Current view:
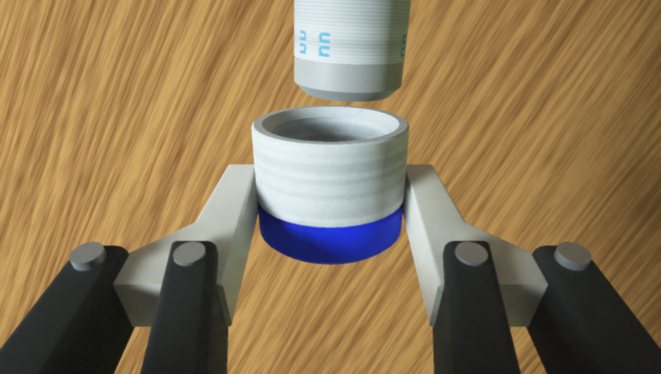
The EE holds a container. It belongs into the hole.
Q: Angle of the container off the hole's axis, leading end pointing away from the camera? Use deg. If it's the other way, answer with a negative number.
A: 0.7
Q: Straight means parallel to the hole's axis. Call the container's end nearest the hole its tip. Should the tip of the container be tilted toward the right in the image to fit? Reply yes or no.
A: yes
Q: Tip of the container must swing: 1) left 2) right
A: 2
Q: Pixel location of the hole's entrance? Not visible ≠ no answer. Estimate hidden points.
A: (330, 121)
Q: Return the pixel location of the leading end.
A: (347, 92)
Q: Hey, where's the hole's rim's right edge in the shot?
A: (389, 121)
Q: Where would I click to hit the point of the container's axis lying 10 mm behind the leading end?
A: (350, 37)
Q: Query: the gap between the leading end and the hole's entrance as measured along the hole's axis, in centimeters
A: 0.58 cm
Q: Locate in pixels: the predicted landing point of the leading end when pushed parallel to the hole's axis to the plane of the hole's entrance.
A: (346, 121)
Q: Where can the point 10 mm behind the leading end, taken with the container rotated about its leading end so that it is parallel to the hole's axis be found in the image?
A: (348, 37)
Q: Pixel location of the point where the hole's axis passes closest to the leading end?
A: (330, 92)
